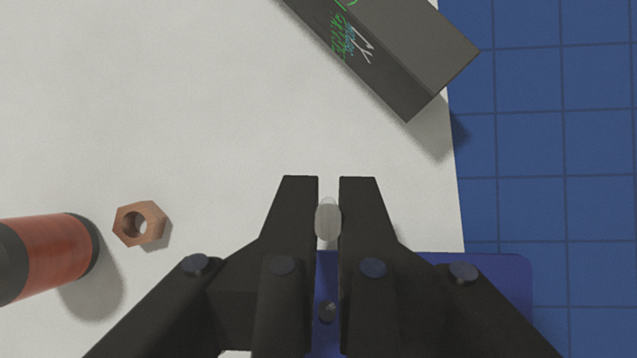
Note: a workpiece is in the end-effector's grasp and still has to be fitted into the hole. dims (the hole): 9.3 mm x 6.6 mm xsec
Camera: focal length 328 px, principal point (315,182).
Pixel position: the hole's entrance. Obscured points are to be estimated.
(326,312)

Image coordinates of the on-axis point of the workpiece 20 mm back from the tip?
(328,213)

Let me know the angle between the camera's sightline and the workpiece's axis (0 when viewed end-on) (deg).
4

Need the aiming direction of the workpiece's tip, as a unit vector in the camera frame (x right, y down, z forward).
[0.04, 0.01, 1.00]

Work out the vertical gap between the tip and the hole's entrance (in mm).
11.8

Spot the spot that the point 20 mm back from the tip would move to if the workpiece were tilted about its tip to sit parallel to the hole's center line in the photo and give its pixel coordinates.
(325,213)

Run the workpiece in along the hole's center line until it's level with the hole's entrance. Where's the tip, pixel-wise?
(329,206)

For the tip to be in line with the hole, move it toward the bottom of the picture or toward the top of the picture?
down

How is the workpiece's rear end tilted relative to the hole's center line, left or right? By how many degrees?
2 degrees right

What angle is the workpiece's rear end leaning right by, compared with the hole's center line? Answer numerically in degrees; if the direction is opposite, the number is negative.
2
